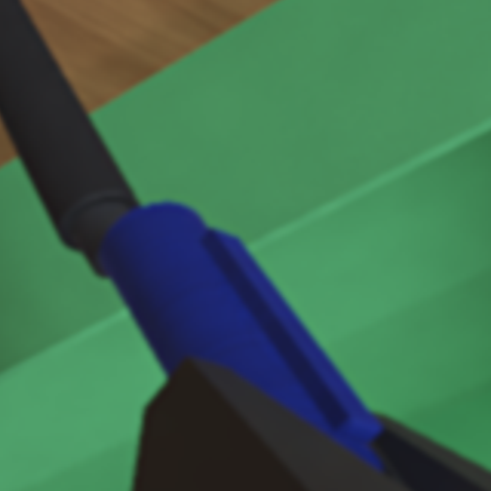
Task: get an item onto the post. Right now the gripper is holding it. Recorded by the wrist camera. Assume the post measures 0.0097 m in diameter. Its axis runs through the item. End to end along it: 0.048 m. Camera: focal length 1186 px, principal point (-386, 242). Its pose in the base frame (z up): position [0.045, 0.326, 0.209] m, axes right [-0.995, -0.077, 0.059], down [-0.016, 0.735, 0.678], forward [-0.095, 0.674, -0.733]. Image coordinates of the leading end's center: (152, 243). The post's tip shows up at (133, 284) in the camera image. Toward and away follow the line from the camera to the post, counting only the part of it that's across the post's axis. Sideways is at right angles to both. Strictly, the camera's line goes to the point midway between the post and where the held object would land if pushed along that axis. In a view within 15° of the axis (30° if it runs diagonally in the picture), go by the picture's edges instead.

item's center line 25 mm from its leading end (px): (224, 355)
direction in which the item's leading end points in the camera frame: [0.00, -0.57, 0.82]
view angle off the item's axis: 42 degrees
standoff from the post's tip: 1.2 mm
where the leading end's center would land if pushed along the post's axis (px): (148, 237)
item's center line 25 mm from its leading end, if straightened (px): (227, 374)
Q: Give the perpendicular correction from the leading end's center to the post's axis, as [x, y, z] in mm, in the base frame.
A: [-1.3, 9.5, 0.0]
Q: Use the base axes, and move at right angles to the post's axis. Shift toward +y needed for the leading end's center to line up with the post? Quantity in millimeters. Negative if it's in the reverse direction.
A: 9.5
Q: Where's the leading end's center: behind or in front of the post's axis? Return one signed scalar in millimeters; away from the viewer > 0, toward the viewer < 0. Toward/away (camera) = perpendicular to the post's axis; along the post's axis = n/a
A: -8.2
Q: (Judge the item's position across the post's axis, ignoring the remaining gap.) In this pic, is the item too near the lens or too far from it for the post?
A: Too near
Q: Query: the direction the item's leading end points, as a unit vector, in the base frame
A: [-0.07, 0.13, -0.99]
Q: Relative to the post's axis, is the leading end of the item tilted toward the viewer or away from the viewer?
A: away
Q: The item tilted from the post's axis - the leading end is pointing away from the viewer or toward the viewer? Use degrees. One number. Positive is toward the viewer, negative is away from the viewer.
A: -8
